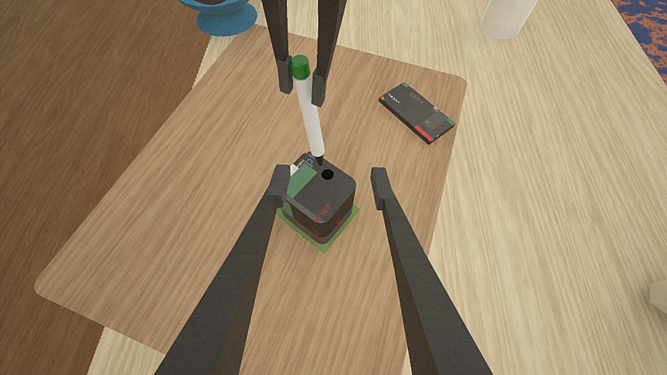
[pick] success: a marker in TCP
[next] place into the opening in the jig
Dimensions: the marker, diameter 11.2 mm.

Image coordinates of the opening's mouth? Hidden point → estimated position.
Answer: (327, 174)

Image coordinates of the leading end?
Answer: (321, 168)

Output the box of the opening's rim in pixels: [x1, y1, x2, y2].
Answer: [321, 169, 333, 179]

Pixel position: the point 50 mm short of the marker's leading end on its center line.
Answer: (313, 128)

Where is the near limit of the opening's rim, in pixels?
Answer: (327, 179)

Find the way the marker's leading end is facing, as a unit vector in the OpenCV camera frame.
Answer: [0.09, 0.55, 0.83]

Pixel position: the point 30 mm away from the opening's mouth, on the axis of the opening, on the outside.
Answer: (327, 156)

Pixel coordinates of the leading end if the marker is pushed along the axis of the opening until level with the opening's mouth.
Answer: (321, 175)

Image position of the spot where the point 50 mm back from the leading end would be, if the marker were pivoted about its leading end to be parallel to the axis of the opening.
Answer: (319, 133)

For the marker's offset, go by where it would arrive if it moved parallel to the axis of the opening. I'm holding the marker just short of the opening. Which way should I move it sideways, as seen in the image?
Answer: Right.

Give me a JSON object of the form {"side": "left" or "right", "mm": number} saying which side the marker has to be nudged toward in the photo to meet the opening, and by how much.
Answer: {"side": "right", "mm": 5.4}

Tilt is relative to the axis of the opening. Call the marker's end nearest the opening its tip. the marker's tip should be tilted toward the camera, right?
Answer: no

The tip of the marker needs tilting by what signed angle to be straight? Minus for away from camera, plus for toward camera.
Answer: -5.9°

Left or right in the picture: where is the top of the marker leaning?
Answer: Left
